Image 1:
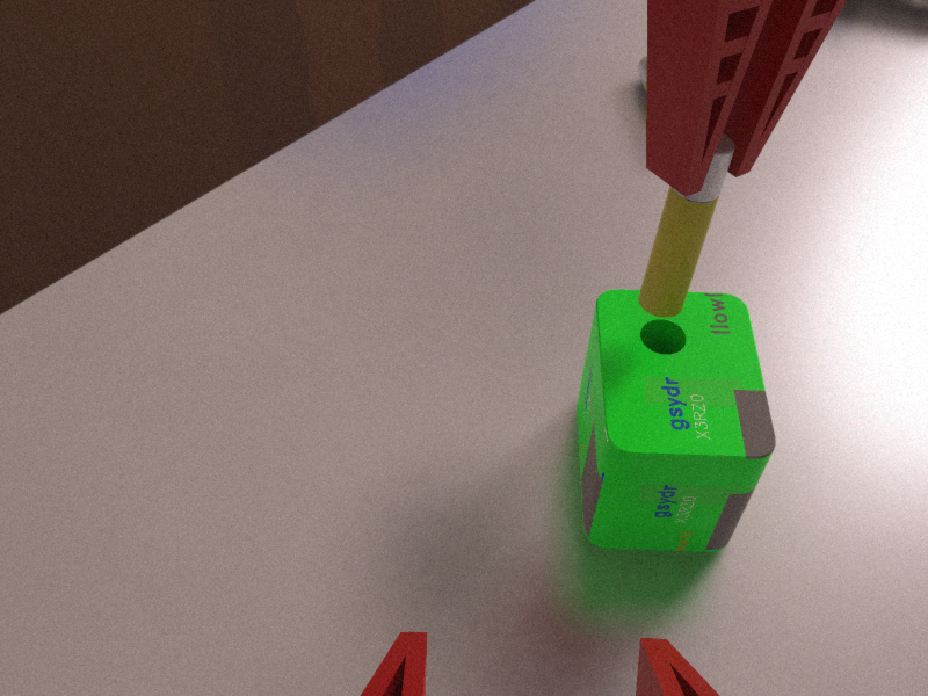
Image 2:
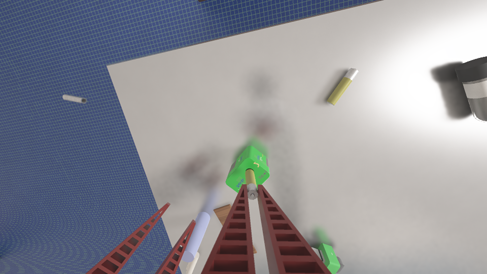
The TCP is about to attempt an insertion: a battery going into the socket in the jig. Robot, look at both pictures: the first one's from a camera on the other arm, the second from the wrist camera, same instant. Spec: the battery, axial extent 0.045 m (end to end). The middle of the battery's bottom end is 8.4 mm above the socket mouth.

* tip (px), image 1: (660, 303)
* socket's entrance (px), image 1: (663, 336)
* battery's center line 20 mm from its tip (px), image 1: (680, 235)
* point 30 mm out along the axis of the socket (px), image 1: (688, 246)
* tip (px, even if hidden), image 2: (249, 173)
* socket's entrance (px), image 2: (249, 172)
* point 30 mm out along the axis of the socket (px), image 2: (247, 186)
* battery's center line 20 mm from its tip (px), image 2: (250, 181)
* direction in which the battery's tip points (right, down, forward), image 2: [-0.01, -0.23, 0.97]
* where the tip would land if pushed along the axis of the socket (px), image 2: (249, 169)
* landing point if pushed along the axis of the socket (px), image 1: (653, 327)

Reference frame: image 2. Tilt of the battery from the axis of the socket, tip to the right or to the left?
left

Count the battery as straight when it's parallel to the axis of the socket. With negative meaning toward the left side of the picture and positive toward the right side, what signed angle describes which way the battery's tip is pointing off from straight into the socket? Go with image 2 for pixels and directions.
-6.6°

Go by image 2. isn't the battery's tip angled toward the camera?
no

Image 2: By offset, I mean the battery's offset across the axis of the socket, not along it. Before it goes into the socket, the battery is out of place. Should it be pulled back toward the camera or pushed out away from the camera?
Pushed out

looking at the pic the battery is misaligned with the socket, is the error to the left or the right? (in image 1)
to the left

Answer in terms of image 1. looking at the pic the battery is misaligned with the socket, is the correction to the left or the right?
to the right
